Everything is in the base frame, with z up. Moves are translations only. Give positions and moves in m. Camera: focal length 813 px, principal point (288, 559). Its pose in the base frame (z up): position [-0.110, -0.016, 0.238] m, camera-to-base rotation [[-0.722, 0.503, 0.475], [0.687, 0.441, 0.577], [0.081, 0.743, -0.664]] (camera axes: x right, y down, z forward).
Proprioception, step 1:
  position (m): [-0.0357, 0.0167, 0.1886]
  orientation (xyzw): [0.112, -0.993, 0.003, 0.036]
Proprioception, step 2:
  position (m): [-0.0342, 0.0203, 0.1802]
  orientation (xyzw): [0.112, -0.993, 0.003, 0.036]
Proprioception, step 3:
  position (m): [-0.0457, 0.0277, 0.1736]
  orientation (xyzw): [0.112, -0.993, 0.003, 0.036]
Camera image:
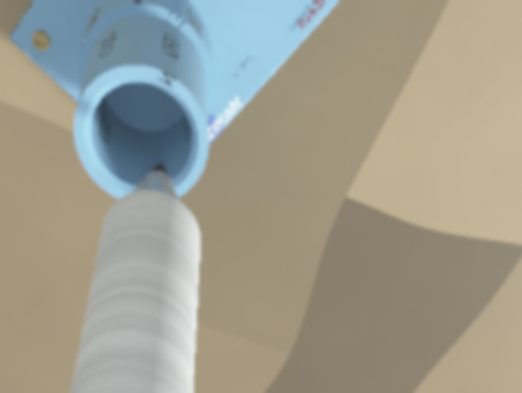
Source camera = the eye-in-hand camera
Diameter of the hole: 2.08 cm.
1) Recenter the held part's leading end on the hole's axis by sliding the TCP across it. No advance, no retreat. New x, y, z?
[-0.0444, 0.0237, 0.1736]
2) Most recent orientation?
[0.112, -0.993, 0.003, 0.036]
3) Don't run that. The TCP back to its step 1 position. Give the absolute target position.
[-0.0357, 0.0167, 0.1886]
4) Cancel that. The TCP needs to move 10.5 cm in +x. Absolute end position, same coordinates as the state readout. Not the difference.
[0.0593, 0.0277, 0.1736]
